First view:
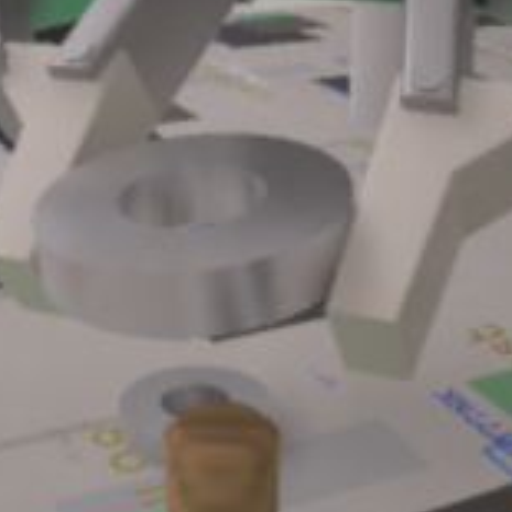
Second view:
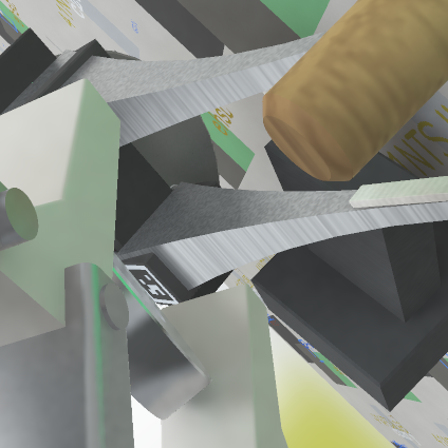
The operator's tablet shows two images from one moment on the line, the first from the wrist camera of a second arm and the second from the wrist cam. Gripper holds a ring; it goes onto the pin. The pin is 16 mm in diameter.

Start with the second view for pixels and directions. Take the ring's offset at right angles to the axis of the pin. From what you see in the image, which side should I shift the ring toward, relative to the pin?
The right
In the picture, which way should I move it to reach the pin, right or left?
right
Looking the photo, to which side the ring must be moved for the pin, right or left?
Right
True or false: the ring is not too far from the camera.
False
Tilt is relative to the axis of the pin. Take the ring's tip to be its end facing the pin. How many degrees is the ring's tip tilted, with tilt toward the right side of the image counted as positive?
6°
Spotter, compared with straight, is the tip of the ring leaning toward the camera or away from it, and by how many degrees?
Toward the camera, 4°
